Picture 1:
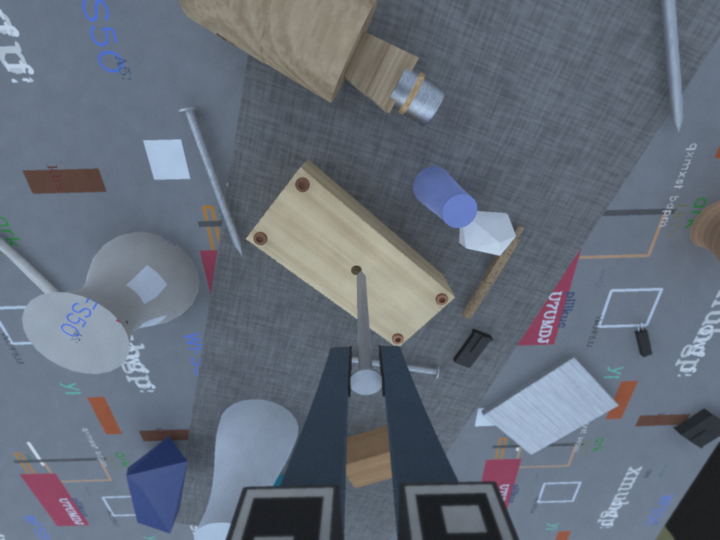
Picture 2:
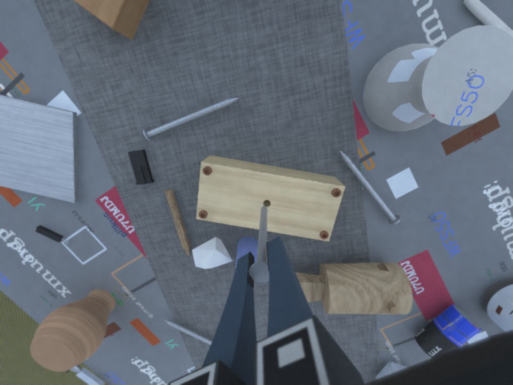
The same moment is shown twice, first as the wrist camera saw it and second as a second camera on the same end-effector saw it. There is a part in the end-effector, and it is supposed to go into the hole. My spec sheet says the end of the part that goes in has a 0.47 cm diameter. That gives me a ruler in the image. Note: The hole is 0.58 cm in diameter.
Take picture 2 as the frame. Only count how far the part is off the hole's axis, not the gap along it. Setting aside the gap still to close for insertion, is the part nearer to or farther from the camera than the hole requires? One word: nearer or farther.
farther
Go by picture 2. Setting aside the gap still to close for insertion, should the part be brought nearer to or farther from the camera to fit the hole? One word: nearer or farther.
nearer
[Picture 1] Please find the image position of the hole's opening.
[356, 270]
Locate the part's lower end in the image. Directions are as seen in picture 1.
[360, 271]
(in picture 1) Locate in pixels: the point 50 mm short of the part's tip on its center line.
[363, 327]
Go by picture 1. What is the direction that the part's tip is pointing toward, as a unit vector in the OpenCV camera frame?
[-0.02, -0.43, 0.90]
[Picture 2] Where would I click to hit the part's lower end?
[264, 205]
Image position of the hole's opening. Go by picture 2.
[266, 203]
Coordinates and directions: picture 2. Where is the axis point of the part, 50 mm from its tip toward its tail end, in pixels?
[262, 239]
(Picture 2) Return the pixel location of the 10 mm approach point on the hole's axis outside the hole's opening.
[266, 208]
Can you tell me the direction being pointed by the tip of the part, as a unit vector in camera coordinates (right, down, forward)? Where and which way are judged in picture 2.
[0.05, -0.31, 0.95]
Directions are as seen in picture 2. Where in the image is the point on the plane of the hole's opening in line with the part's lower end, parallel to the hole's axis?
[264, 205]
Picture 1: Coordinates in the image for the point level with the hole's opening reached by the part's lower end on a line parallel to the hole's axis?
[360, 270]
